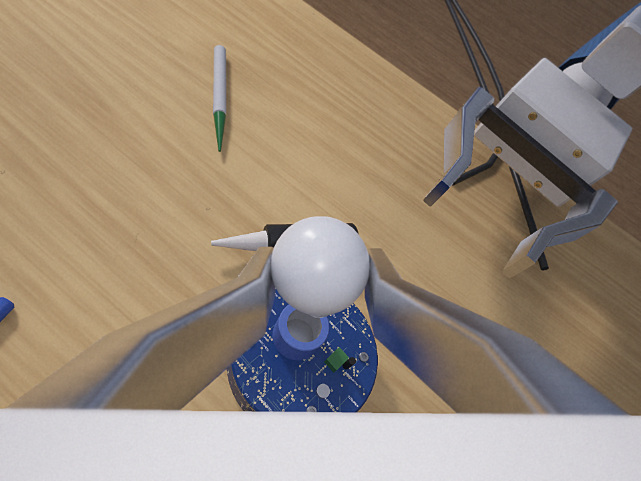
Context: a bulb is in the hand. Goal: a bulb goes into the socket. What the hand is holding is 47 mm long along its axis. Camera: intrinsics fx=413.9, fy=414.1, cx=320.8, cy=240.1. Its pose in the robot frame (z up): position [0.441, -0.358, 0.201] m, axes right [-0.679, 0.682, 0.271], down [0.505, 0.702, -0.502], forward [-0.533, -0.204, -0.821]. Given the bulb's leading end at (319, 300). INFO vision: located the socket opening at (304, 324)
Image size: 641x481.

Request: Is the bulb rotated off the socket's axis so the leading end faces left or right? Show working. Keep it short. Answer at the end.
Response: Leading end at (319, 300)
30 mm back along its center line: (320, 268)
If it were straight, that would be at (344, 265)
The difference has a component of 23.9 px left
At about 3.01 px/mm, that's 23.9 / 3.01 = 7.9 mm
Its top leans asin(7.9 / 30) = 15° that way, so its leading end points right
Answer: Right
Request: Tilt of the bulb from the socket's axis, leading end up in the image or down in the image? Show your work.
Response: Leading end at (319, 300)
30 mm back along its center line: (320, 268)
If it were straight, that would be at (344, 265)
The difference has a component of 4.5 px down in the image
At about 2.77 px/mm, that's 4.5 / 2.77 = 1.6 mm
Its top leans asin(1.6 / 30) = 3° that way, so its leading end points up in the image
Answer: Up
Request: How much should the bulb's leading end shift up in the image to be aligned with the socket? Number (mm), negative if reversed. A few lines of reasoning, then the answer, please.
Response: Leading end at (319, 300), socket at (304, 324)
Gap along the axis ≈ 24.2 mm
Pushed straight in, it lands at (304, 322)
Its miss has a component of 2.2 px up in the image
Scale that way ≈ 2.23 px/mm
Offset = 2.2 / 2.23 = 1.0 mm
Answer: -1.0
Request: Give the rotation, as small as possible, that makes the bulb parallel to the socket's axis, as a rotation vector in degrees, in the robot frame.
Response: [-9, -13, 0]
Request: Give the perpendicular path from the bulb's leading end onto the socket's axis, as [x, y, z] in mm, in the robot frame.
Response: [0.8, 0.7, 0.0]
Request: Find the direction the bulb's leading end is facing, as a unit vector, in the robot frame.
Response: [-0.22, 0.15, -0.96]
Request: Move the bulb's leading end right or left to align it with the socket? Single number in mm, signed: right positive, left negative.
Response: -0.1
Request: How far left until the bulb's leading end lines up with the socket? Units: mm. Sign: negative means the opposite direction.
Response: 0.1
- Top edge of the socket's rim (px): (304, 308)
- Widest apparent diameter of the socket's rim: 36 px
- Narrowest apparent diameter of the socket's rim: 33 px
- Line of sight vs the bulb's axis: 20 deg
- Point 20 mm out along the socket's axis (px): (316, 307)
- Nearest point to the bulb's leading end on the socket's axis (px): (319, 303)
